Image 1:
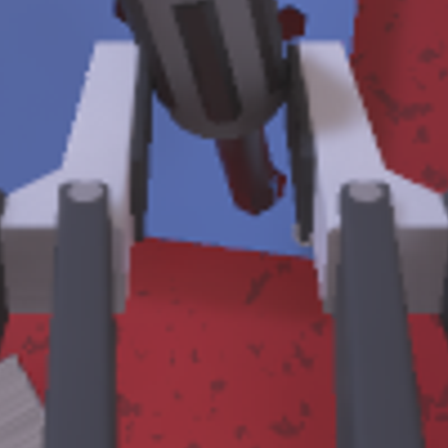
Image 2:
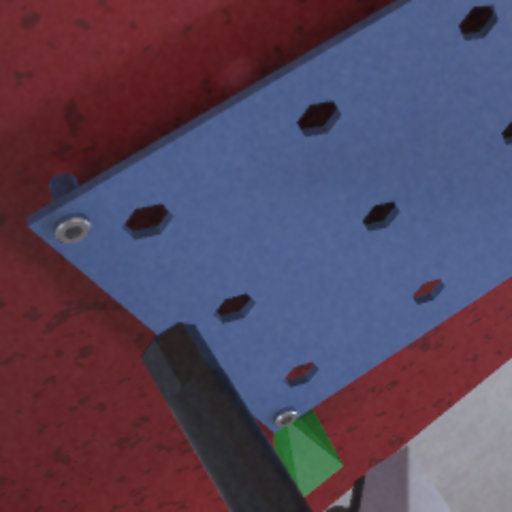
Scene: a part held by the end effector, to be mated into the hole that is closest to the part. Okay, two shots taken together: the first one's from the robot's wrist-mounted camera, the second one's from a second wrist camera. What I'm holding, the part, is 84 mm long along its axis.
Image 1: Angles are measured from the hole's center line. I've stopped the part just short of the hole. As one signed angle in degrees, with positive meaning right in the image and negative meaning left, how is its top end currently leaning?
-5°

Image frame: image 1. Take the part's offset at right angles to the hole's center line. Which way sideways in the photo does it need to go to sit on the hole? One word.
right

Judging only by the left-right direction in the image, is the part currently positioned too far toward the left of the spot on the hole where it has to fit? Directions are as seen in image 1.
Yes

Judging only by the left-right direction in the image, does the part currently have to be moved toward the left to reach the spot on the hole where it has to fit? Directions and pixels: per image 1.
No

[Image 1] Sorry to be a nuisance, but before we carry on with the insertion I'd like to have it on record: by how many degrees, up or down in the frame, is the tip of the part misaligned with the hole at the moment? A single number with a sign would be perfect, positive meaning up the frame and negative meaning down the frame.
-19°

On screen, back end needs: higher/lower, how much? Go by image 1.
Lower, 19°

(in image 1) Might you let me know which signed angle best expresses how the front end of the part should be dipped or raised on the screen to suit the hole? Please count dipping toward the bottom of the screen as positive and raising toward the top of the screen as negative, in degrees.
-19°

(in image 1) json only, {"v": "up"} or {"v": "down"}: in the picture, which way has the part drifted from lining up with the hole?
{"v": "down"}

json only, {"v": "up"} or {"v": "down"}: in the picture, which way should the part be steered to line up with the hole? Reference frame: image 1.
{"v": "up"}

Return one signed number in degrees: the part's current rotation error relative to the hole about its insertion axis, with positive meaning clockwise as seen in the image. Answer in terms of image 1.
-8

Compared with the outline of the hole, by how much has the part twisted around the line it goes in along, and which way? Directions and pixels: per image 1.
Anticlockwise, 8°.

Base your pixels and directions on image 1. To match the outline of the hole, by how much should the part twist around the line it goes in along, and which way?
Clockwise, 8°.
